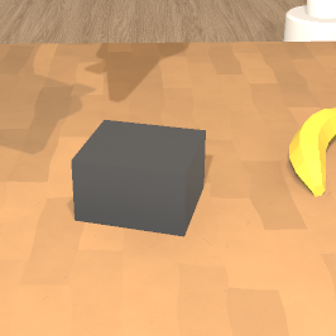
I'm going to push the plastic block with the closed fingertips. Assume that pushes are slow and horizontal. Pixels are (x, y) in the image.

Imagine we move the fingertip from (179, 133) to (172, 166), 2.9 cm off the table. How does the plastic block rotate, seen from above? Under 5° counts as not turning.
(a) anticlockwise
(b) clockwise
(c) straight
b
